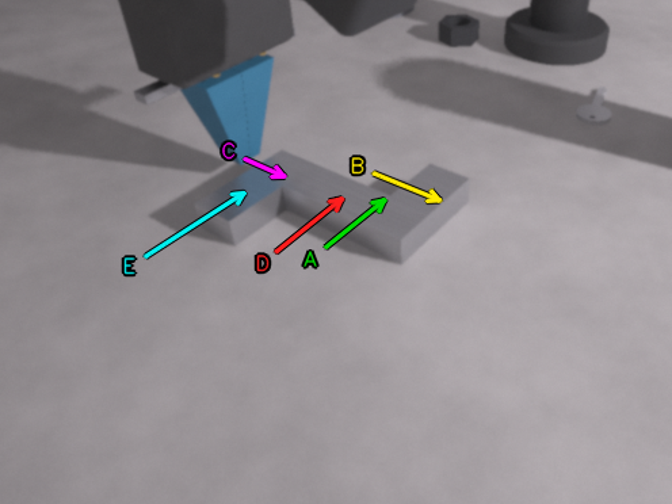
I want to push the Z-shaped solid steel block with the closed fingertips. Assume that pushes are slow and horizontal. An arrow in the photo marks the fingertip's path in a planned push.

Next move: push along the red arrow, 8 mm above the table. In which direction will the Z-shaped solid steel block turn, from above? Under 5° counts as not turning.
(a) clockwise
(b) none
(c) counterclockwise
b
